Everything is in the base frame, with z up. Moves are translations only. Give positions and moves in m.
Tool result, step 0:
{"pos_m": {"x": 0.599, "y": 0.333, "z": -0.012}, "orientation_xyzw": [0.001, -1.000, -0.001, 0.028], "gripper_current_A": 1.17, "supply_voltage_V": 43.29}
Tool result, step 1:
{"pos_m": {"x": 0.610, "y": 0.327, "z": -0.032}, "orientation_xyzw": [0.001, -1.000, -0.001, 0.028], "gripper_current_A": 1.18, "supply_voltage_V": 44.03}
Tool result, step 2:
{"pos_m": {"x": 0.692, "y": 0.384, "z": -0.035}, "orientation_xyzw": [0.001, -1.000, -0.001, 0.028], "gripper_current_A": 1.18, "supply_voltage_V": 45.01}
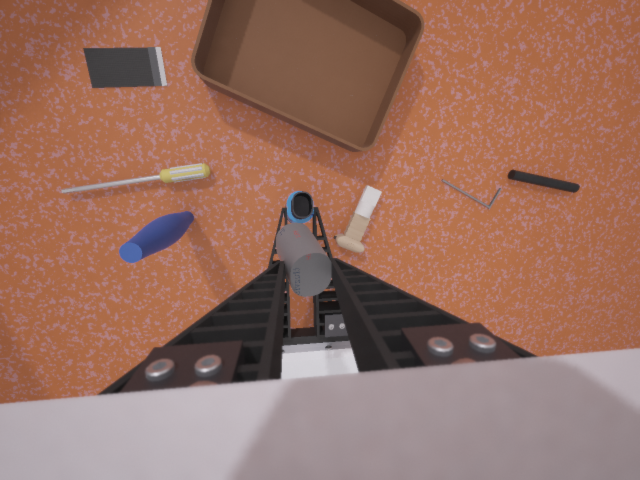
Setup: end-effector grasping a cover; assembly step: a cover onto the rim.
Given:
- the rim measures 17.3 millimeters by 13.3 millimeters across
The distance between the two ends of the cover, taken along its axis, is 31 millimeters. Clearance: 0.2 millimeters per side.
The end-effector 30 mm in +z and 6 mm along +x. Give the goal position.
{"x": 0.698, "y": 0.384, "z": -0.005}
